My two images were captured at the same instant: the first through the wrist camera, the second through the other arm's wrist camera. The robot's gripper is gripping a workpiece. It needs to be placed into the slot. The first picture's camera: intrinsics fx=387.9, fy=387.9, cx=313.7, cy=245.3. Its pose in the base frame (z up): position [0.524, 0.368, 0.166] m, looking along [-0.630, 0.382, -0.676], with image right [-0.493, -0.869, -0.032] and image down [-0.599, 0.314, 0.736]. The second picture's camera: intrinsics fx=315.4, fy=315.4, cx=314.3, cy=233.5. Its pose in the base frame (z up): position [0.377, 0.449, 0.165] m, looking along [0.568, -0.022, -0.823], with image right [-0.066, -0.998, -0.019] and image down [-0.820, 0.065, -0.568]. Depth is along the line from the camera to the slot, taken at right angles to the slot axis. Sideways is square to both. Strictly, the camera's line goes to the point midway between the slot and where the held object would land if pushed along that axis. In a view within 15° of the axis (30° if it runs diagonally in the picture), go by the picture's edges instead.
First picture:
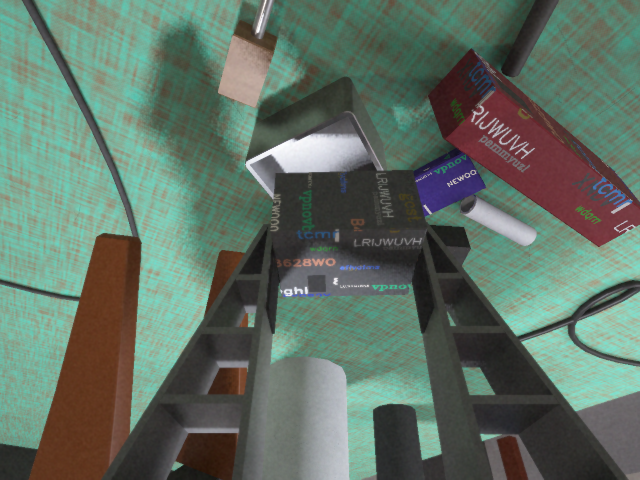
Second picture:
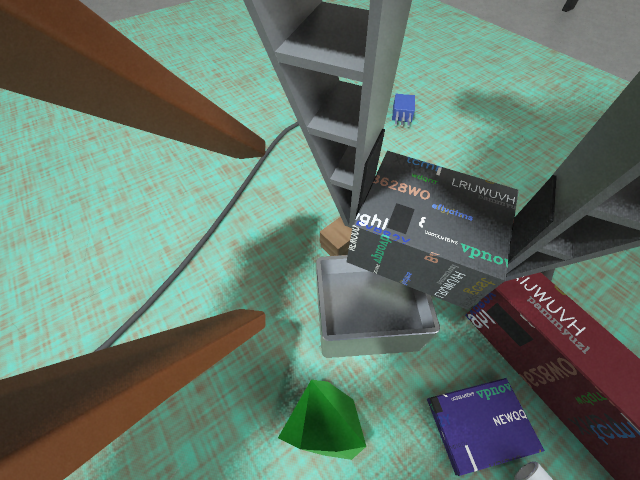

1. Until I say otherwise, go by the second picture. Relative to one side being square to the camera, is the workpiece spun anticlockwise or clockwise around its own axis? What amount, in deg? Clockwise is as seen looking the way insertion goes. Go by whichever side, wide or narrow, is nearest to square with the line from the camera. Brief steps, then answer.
Across its leading end, its midline runs from x=362, y=227 to x=474, y=267
Square to the camera, that would run from x=366, y=221 to x=472, y=275
So it's rolled about 9° anticlockwise
Answer: 9° anticlockwise

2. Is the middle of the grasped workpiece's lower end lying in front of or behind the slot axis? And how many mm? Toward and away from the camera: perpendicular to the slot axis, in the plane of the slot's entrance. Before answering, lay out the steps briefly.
The second picture: leading end at x=416, y=246, slot at x=373, y=291
The first picture: leading end at x=342, y=208, slot at x=318, y=174
Let g be the gap along the axis, d the offset away from the second picture's camera, and s the offset to the right in the second picture
s ≈ 9.4 mm
In the second picture it looks 21.6 mm out along the axis: 0.44 g + 0.9 d - 0.06 s = 21.6
In the first picture it looks 11.7 mm out along the axis: 0.6 g - 0.8 d - 0.01 s = 11.7
Solving: g = 31.8 mm, d = 9.1 mm
Answer: 9.1 mm behind

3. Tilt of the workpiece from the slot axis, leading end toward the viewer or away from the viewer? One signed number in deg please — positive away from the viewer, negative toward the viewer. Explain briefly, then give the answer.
If it were straight, the workpiece would be seen about 36° from end-on
It's seen about 33° from end-on
Its tail end leans 36 - 33 = 3° toward the viewer, so its leading end points away from the viewer
Answer: 3

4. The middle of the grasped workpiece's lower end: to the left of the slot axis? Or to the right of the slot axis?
Right

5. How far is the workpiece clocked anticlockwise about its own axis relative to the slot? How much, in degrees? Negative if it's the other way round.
-28
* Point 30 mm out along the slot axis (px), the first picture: x=316, y=222
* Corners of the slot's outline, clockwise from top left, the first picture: x=249, y=164, x=348, y=116, x=384, y=184, x=294, y=220
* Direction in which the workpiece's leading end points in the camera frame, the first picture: [0.00, -0.77, 0.64]
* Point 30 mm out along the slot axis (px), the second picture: x=384, y=258
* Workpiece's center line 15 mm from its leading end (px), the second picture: x=428, y=225
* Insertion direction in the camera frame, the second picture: [0.02, 0.57, 0.82]
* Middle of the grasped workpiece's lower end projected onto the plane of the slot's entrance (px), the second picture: x=399, y=283
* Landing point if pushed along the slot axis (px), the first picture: x=341, y=157

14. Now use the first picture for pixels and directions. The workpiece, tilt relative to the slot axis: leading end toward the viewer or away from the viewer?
Toward

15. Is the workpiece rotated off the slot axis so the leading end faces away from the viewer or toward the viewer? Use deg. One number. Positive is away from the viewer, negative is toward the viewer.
-3
